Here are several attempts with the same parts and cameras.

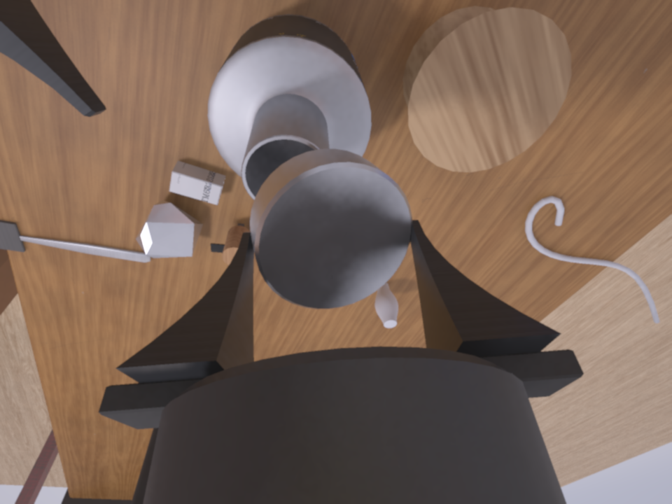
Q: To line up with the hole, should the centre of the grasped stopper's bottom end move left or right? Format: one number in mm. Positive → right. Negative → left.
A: -7

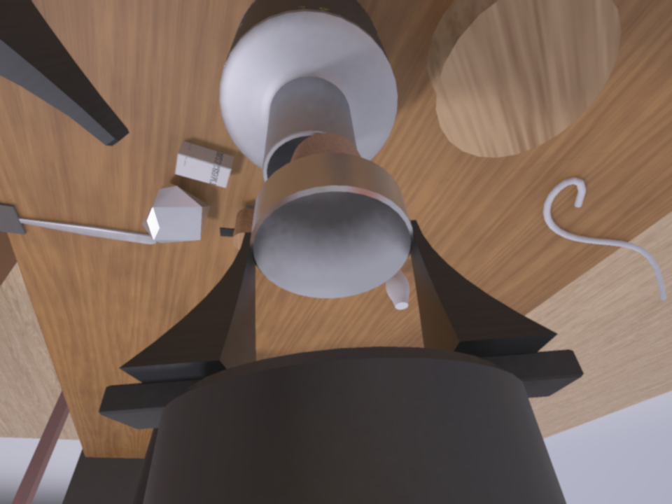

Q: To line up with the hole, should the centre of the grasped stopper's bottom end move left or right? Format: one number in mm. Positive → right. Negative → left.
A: -6

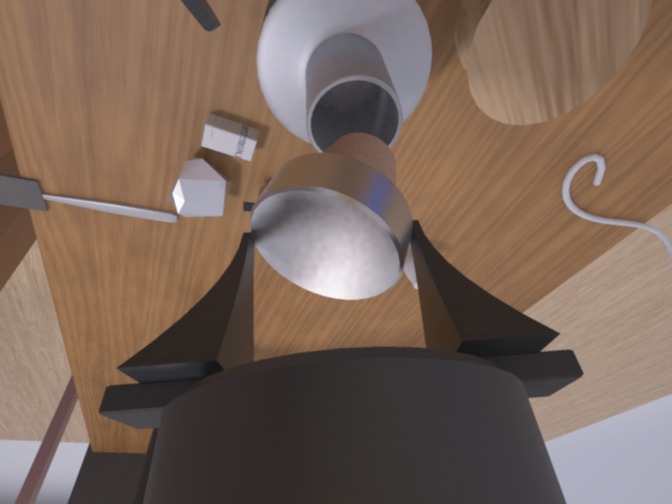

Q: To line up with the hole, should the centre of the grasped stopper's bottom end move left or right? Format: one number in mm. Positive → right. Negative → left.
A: 0

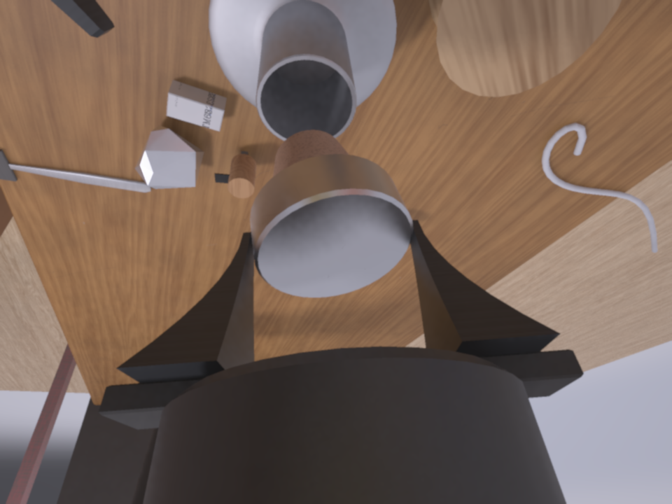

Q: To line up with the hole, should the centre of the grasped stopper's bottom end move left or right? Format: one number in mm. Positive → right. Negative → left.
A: 0

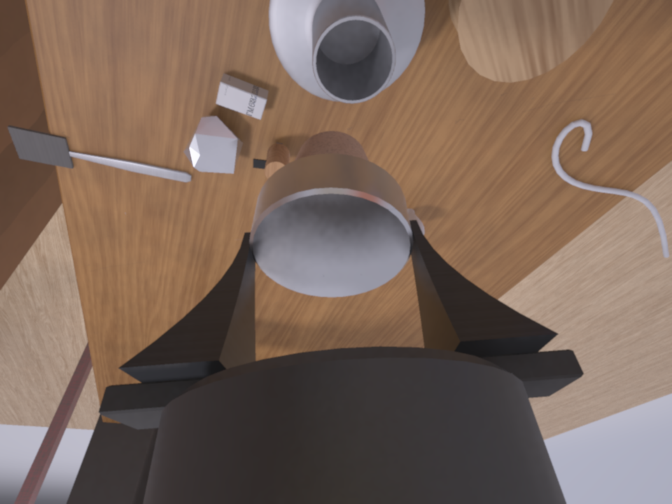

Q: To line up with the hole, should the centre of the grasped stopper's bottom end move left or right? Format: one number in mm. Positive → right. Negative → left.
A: 14

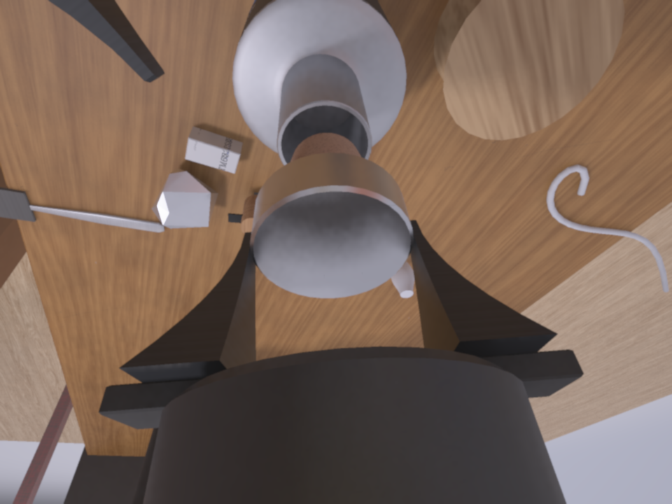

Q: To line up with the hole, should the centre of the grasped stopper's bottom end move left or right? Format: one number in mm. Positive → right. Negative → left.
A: 0

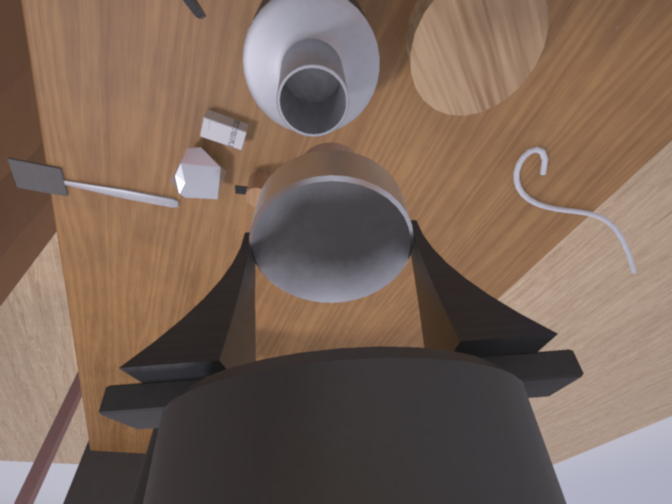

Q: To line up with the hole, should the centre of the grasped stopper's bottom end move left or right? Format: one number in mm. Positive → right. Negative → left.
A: -6

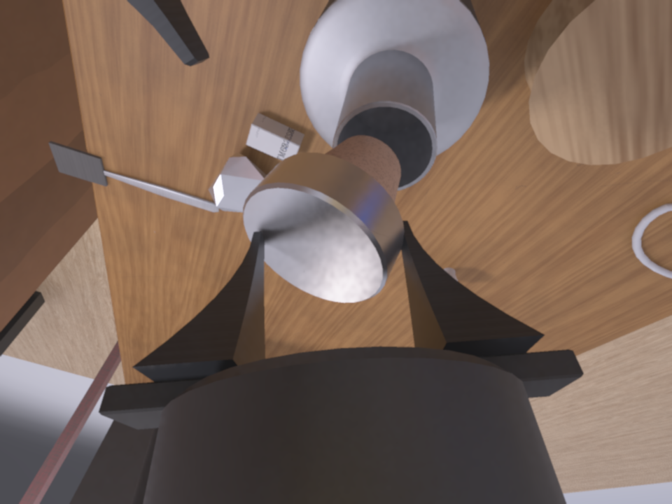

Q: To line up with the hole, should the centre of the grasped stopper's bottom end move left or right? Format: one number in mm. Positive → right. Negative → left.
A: 5
